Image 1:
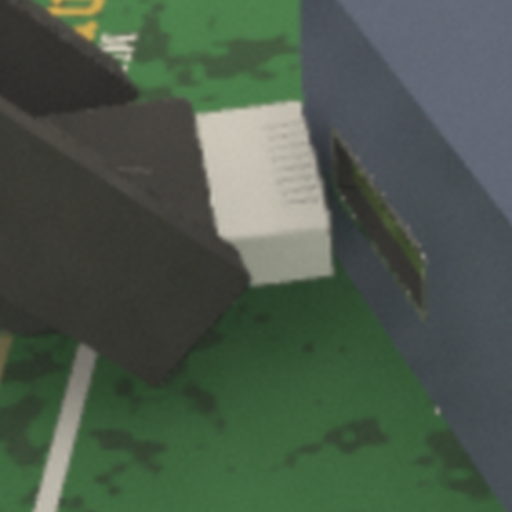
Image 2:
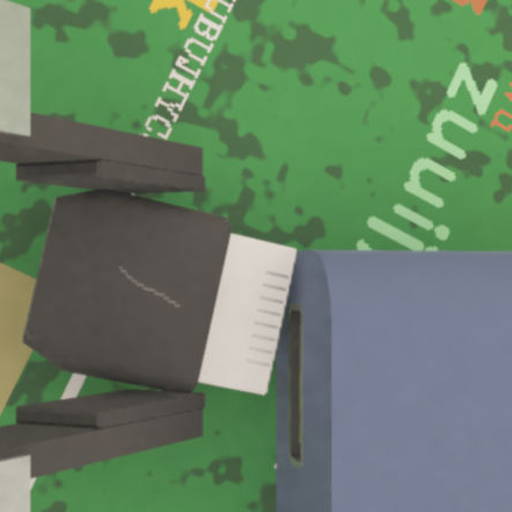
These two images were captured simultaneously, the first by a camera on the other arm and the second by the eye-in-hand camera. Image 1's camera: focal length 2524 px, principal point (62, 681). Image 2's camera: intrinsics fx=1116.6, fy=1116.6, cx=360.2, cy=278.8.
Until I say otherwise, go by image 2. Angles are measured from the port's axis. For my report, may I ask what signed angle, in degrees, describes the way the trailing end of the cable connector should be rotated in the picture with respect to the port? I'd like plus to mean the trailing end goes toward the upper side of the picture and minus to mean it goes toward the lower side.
-12.6°
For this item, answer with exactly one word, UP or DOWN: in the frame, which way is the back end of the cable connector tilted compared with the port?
UP
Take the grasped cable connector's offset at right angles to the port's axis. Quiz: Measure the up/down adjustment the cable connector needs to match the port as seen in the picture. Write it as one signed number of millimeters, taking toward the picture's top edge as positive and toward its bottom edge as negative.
-9.3 mm
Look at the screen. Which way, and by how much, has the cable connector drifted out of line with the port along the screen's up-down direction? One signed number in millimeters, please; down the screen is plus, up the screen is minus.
-9.3 mm
